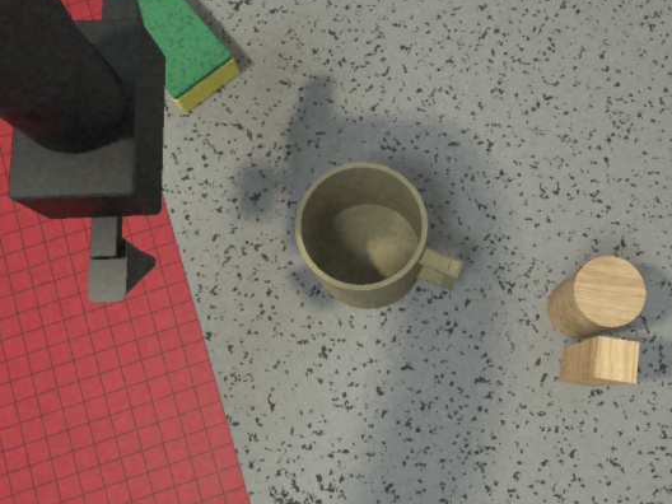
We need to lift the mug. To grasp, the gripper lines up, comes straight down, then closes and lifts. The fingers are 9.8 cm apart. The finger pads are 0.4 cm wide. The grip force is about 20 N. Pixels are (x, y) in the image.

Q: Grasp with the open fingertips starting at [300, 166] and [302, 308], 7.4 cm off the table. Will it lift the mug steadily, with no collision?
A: No.
